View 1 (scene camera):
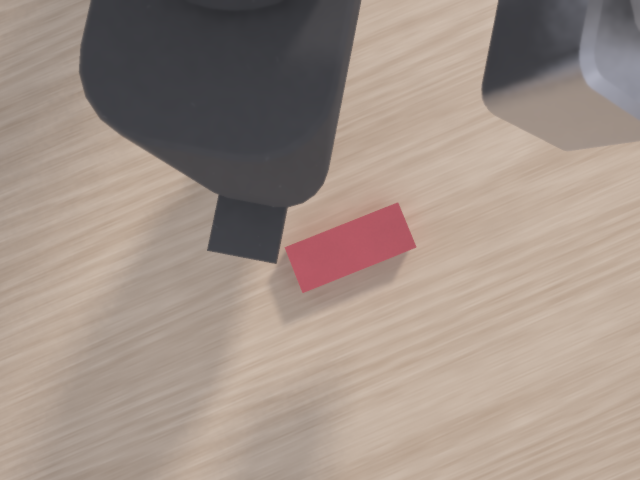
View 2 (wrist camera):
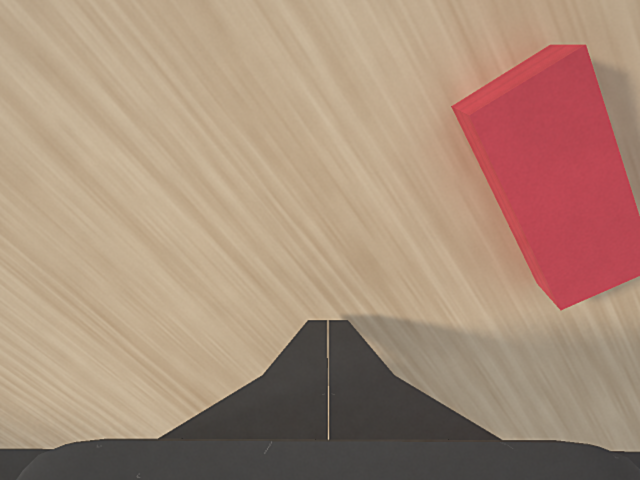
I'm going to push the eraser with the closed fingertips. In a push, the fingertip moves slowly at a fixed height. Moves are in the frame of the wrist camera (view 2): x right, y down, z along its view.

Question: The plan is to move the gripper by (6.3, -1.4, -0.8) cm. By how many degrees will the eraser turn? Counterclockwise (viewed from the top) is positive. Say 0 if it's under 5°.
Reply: 26
